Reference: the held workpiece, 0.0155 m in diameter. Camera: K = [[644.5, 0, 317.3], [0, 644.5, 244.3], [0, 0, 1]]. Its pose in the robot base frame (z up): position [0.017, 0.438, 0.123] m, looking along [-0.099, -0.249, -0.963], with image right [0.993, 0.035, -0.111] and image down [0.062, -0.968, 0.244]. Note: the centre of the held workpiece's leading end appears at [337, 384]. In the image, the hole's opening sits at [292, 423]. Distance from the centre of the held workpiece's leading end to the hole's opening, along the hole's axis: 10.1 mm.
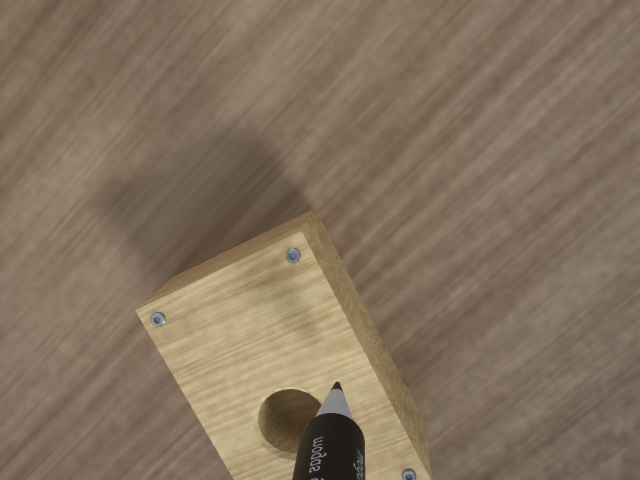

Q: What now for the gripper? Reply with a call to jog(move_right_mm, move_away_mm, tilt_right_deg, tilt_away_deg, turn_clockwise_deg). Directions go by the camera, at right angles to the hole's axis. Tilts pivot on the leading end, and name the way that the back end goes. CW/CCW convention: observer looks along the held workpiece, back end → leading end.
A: jog(-10.5, 22.3, -2, 3, 0)
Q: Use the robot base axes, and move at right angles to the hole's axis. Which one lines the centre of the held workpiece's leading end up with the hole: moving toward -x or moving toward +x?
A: -x
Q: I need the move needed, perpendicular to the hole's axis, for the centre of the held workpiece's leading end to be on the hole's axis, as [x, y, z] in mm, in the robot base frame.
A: [-14.3, -20.1, 0.0]
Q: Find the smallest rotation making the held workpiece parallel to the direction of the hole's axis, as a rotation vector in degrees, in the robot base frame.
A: [3, -3, 0]
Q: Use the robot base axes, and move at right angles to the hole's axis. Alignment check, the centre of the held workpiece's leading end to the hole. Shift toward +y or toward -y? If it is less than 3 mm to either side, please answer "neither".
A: -y
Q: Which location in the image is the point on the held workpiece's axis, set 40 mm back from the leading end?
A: [331, 454]
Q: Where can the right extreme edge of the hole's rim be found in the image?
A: [326, 432]
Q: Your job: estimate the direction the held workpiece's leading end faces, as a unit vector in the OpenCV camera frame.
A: [0.07, -0.19, 0.98]
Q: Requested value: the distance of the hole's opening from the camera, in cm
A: 21.1 cm
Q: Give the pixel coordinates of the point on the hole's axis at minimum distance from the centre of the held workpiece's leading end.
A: [287, 441]
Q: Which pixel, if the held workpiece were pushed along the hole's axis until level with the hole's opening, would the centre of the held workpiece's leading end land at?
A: [340, 369]
